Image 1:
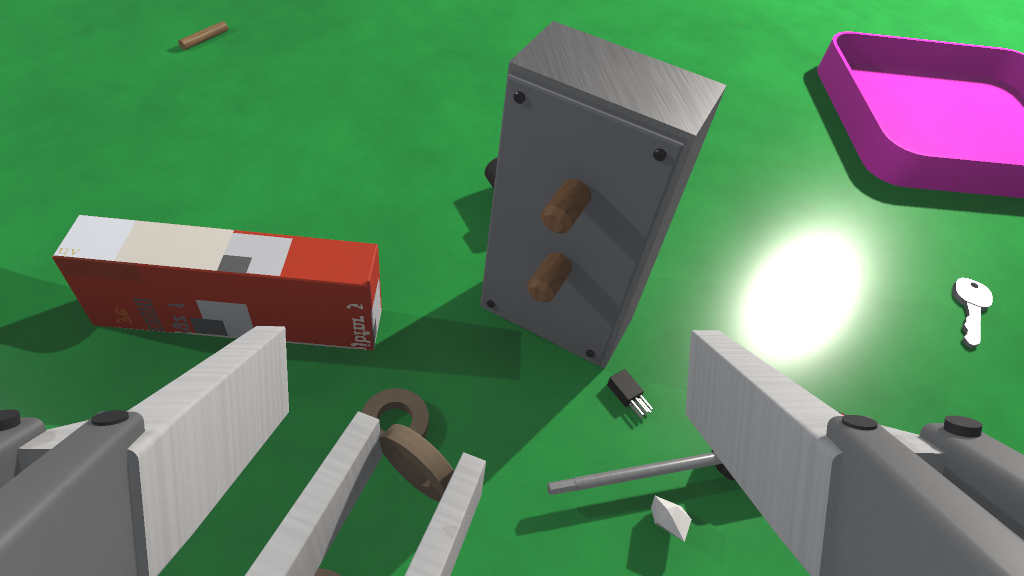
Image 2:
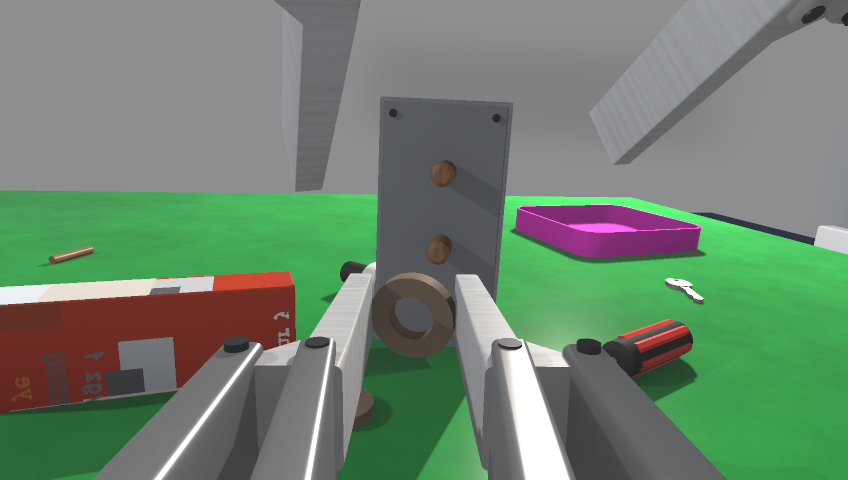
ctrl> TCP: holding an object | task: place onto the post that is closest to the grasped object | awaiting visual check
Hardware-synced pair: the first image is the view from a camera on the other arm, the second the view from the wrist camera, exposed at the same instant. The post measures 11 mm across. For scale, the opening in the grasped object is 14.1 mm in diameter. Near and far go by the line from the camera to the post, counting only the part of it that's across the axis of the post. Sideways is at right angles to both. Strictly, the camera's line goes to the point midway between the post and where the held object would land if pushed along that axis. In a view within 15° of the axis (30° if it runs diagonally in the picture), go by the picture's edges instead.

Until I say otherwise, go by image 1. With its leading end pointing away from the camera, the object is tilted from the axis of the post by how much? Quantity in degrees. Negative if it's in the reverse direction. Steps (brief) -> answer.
Leading end at (424, 456)
10 mm back along its center line: (401, 481)
If it were straight, that would be at (405, 483)
The difference has a component of 1.1 px further from the camera
At about 1.18 px/mm, that's 1.1 / 1.18 = 0.9 mm
Its back end leans asin(0.9 / 10) = 5° that way, so its leading end points nearer to the camera
Answer: -5
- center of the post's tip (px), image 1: (537, 294)
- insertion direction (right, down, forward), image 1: [0.48, -0.64, 0.60]
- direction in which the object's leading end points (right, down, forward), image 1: [0.61, -0.61, 0.51]
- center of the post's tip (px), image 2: (437, 254)
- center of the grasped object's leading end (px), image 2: (415, 311)
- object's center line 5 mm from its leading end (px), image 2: (411, 318)
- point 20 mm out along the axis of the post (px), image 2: (433, 266)
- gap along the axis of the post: 75.7 mm
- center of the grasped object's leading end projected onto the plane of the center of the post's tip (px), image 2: (437, 251)
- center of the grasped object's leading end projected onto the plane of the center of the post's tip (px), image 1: (538, 292)
